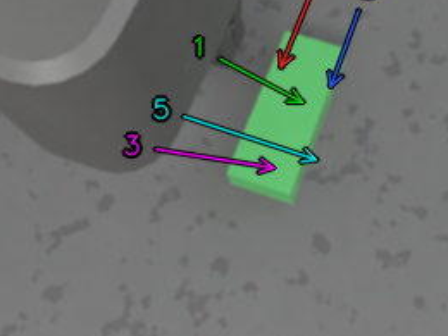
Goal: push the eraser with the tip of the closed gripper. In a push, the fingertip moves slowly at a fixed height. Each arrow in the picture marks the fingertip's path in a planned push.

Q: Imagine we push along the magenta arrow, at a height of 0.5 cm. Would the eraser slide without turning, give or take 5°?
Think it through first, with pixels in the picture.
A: The push goes from (155, 149) to (273, 167).
In the picture, it goes mostly right.
The center of mass is at (289, 114).
The push's line passes below the center of mass.
Pushing right, below the center of mass, turns it counterclockwise.
Answer: No.
